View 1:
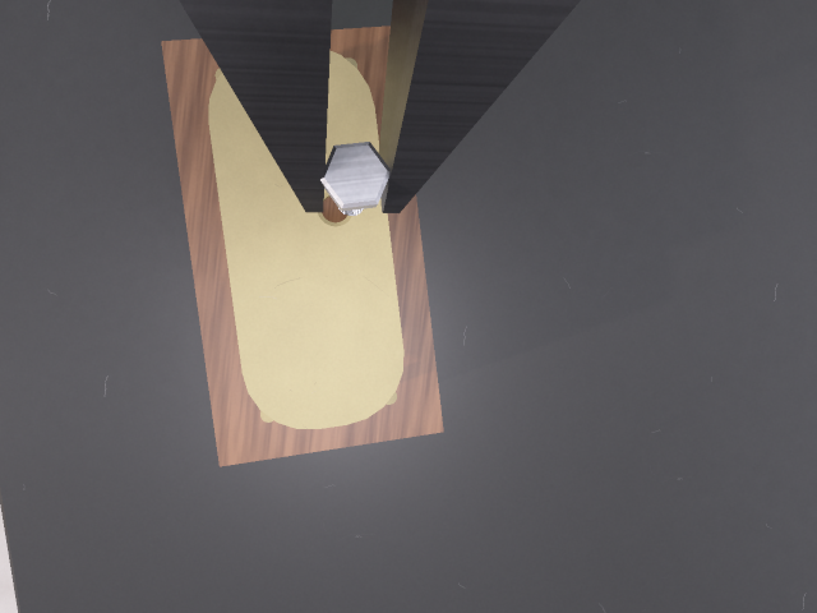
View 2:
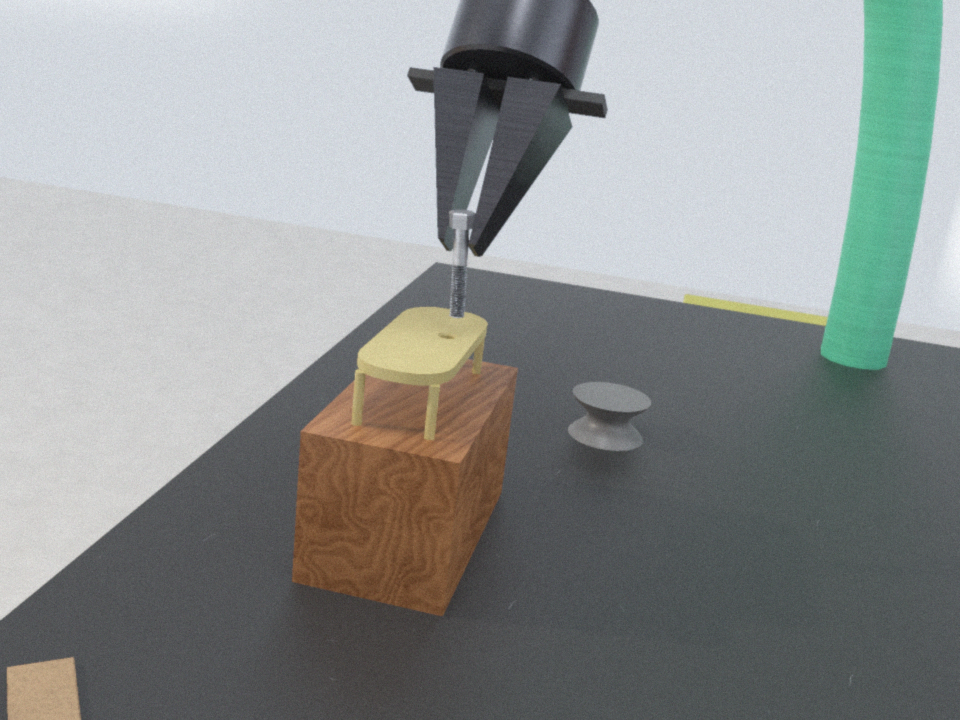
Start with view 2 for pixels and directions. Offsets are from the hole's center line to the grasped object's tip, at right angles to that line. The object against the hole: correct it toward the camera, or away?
away
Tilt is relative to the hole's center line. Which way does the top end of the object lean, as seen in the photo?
Left
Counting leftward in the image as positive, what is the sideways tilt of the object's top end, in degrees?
3°
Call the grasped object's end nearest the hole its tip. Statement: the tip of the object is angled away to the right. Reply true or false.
true
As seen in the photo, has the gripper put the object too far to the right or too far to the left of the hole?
It has put it too far to the right.
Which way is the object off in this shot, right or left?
It's off to the right.
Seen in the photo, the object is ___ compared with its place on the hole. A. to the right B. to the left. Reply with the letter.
A
